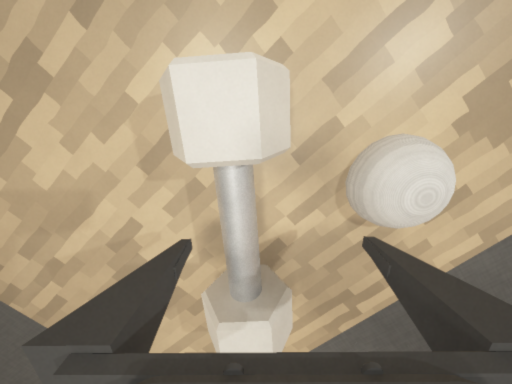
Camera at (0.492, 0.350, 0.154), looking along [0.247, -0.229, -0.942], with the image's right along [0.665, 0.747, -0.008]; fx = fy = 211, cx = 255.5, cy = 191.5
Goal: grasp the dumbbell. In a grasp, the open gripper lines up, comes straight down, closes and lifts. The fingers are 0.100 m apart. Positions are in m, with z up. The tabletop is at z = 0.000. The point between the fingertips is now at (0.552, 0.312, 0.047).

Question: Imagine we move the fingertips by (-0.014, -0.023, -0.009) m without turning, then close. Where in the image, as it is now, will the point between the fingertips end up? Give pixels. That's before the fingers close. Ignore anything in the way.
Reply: (234, 240)

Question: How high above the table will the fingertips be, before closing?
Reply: 0.038 m

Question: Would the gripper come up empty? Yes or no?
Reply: Yes

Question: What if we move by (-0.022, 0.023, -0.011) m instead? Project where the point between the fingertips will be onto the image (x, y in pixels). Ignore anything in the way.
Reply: (280, 184)

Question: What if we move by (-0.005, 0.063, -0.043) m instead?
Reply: (335, 153)

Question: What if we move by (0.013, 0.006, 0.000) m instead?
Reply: (298, 249)

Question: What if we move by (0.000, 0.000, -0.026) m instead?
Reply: (273, 221)

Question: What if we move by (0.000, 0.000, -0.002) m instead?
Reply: (276, 240)

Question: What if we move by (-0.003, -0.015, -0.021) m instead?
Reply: (254, 234)

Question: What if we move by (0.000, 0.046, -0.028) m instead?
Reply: (327, 178)
